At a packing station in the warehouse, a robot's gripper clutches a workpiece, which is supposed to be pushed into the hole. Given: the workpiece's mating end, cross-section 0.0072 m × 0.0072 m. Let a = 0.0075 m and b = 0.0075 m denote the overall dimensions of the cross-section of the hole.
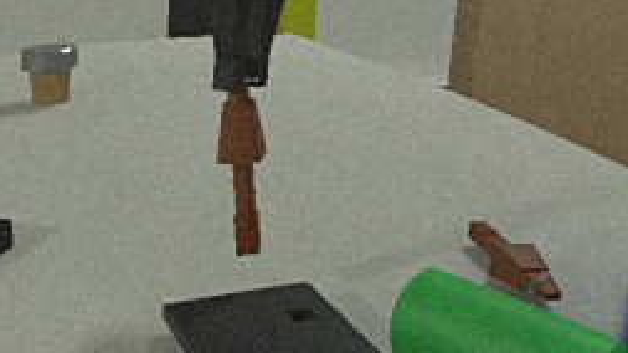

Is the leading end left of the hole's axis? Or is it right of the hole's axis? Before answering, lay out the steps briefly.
Leading end at (248, 251), hole at (301, 314)
Gap along the axis ≈ 10.5 mm
Pushed straight in, it lands at (248, 281)
Its miss has a component of 54.5 px left
Scale that way ≈ 3.18 px/mm
Offset = 54.5 / 3.18 = 17.1 mm
So: Left

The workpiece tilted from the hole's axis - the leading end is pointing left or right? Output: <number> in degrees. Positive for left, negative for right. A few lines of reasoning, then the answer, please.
Leading end at (248, 251)
50 mm back along its center line: (238, 97)
If it were straight, that would be at (253, 99)
The difference has a component of 15.1 px left
At about 3.35 px/mm, that's 15.1 / 3.35 = 4.5 mm
Its top leans asin(4.5 / 50) = 5° that way, so its leading end points right
So: -5

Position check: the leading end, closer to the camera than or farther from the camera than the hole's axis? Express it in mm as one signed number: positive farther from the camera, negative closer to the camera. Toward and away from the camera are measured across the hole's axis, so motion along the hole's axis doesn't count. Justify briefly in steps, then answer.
Leading end at (248, 251), hole at (301, 314)
Gap along the axis ≈ 10.5 mm
Pushed straight in, it lands at (248, 281)
Its miss has a component of 31.3 px farther from the camera
Scale that way ≈ 1.39 px/mm
Offset = 31.3 / 1.39 = 22.5 mm
So: 22.5

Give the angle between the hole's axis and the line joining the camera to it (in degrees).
63°

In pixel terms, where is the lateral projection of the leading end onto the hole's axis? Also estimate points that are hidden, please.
(303, 283)
